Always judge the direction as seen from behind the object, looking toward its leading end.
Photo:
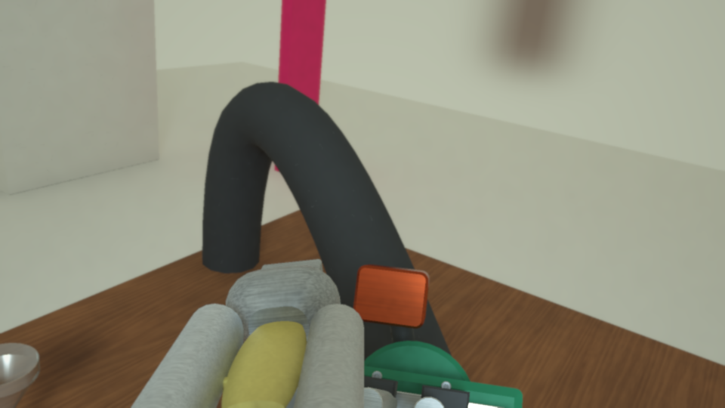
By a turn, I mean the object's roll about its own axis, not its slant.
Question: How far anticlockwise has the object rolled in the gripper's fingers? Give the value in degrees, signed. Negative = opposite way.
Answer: +6
